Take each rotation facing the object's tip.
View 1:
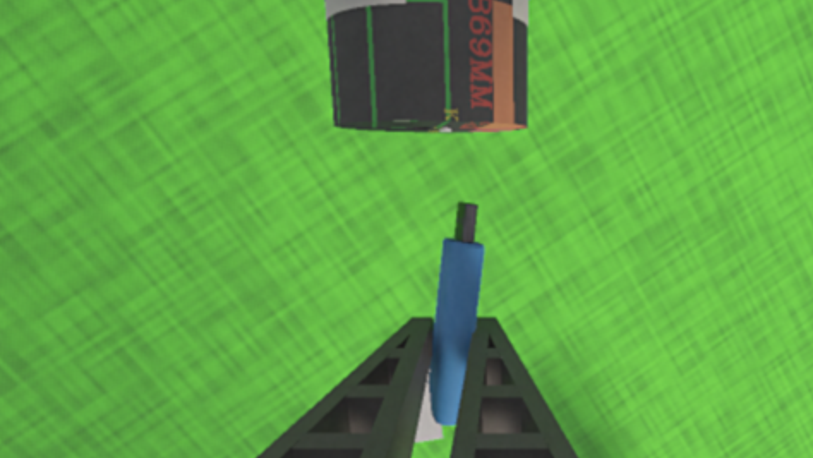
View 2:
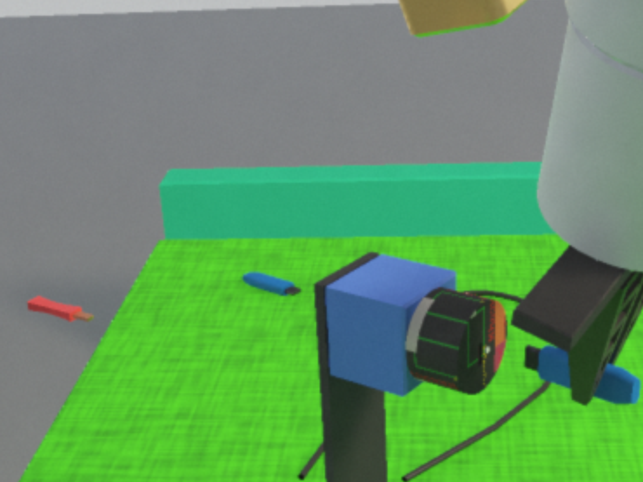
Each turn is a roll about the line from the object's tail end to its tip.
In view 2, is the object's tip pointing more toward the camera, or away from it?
Away
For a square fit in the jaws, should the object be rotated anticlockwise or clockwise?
Clockwise
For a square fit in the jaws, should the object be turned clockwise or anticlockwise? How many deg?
Clockwise, 18 degrees
